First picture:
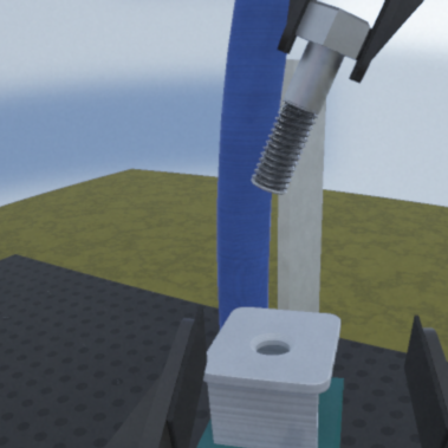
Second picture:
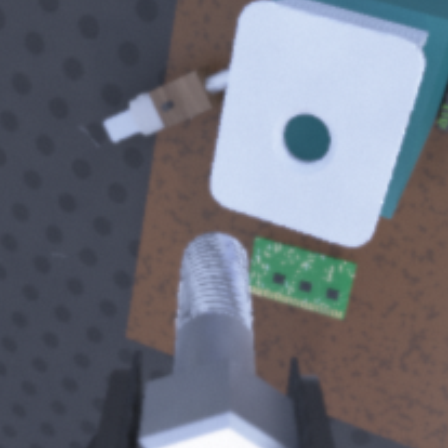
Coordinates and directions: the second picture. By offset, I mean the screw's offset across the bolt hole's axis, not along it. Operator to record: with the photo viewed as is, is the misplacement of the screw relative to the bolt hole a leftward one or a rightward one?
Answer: Leftward

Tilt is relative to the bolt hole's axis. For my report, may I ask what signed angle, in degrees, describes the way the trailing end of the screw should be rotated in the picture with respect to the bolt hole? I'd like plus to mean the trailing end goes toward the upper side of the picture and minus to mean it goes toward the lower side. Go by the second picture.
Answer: +3.1°

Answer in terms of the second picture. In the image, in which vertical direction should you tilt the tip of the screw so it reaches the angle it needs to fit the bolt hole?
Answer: Down

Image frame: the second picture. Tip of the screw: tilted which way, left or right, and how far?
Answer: 20.6° to the left

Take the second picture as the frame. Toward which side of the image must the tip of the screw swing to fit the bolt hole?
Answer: Right

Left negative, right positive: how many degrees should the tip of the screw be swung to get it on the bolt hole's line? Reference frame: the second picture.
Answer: 20.6°

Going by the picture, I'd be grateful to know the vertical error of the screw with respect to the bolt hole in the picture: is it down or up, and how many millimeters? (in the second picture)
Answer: Down, 6.7 mm
